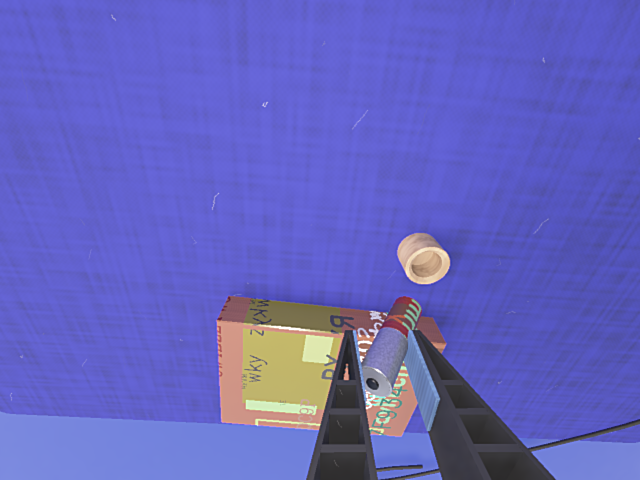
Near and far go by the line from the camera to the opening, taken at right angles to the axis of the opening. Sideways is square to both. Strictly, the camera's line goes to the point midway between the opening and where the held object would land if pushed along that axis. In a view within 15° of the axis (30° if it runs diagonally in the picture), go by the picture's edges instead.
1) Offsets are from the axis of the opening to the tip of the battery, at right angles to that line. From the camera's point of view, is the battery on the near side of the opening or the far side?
The far side.

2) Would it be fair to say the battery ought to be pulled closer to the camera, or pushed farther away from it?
pulled

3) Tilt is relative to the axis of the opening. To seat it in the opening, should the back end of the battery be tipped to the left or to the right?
right

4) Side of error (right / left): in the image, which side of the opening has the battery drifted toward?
Left

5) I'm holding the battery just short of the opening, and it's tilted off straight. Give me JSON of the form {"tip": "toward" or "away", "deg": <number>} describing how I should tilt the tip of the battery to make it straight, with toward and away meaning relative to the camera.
{"tip": "toward", "deg": 18}
